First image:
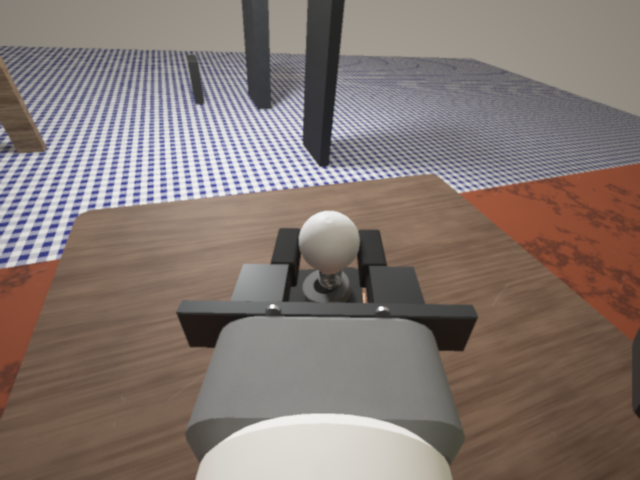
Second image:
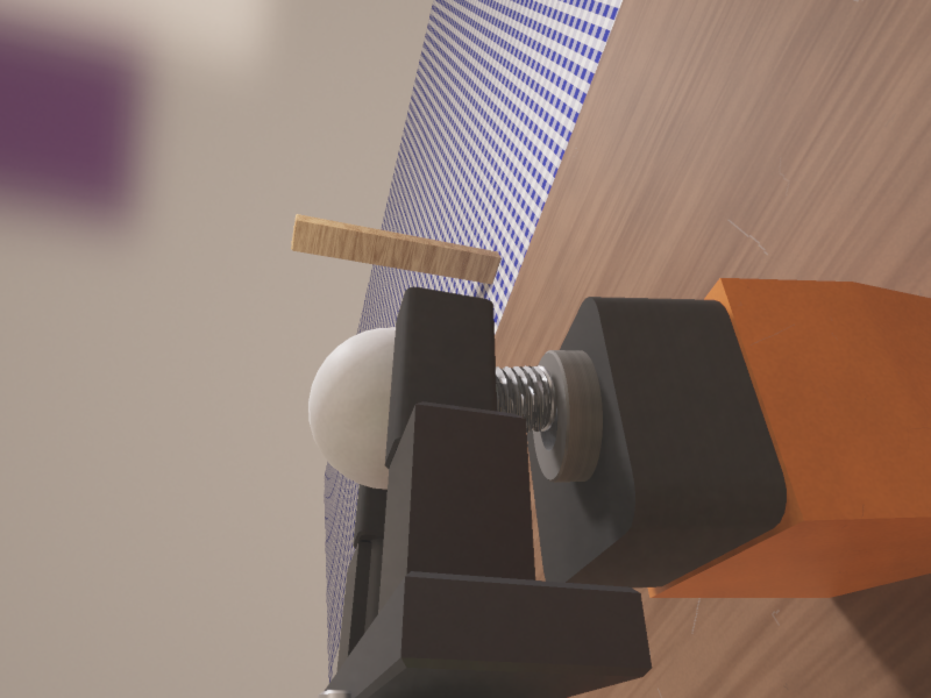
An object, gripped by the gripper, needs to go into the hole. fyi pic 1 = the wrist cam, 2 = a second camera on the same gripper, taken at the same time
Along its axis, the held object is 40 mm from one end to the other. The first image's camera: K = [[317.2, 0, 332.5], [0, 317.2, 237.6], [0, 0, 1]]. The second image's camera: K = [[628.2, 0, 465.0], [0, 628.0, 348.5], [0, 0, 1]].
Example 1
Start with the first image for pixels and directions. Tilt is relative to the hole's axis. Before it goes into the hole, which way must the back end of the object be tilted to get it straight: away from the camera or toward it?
The back end must be tilted 8° away from the camera.

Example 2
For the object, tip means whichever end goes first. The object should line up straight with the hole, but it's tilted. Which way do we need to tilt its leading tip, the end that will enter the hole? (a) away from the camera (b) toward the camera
b

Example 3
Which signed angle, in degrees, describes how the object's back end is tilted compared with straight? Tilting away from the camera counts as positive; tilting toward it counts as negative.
-8°

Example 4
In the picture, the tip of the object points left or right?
left

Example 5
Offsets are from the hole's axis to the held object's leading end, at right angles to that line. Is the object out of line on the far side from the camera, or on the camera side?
On the far side from the camera, 1.8 mm.

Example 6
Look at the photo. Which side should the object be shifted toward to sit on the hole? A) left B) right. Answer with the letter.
A

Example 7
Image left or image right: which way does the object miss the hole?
Image right

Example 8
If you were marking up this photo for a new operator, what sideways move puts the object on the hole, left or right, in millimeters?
Left, 2.7 mm
